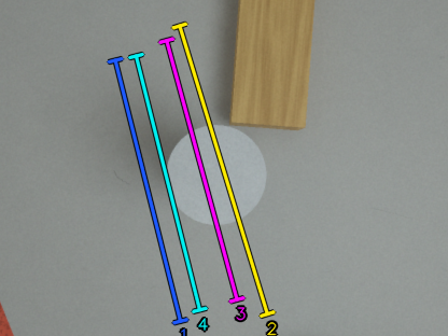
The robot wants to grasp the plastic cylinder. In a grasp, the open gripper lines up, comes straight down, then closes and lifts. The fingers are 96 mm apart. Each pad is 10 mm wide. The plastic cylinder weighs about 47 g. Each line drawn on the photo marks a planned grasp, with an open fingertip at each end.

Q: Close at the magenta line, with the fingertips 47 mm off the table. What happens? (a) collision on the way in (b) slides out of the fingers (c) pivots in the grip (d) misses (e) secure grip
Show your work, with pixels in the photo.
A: Open fingertips: (166, 40) and (237, 299)
Way in: clear.
The fingers overlap it by 25 mm from their tips.
Width at the pads: 30 mm
Once gripped, the pads press on it head-on.
Weight: about 47 g
Center of mass: (213, 172), 4 mm horizontally from the middle of where it's gripped
The pads can hold that.
Answer: e
